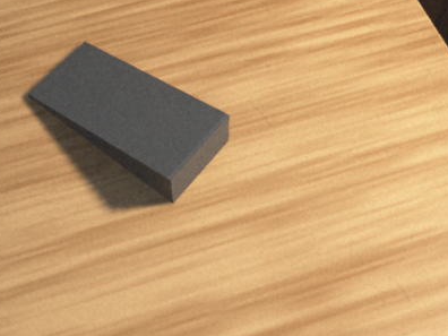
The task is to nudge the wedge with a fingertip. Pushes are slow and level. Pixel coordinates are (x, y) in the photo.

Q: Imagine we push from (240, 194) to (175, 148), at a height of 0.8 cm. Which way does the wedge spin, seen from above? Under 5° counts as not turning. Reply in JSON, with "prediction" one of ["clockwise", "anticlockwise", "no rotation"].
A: {"prediction": "no rotation"}
